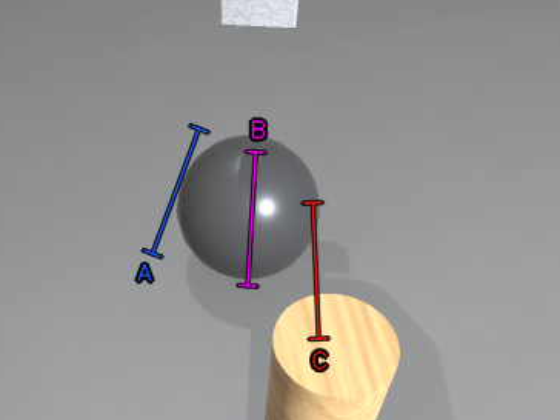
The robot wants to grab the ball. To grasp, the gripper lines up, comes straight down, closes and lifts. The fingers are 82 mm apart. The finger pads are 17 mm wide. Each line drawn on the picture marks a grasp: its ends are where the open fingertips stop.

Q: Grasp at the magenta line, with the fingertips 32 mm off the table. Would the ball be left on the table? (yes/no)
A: no
